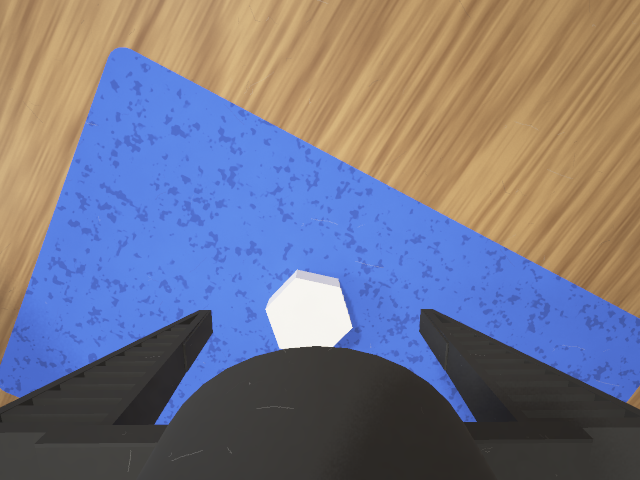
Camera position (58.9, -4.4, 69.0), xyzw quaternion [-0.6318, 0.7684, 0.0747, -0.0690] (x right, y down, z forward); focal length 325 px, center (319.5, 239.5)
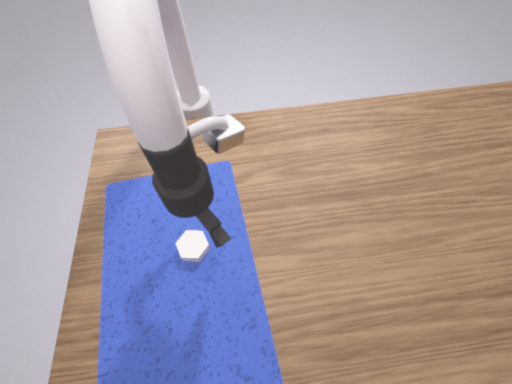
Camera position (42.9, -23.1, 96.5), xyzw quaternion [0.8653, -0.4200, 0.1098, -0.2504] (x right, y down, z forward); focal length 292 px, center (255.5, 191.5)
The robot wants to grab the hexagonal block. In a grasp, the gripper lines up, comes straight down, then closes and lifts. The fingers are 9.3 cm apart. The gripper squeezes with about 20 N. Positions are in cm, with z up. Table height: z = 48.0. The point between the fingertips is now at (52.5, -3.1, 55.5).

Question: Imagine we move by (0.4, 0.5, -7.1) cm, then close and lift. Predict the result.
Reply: It slips out as the fingers close.
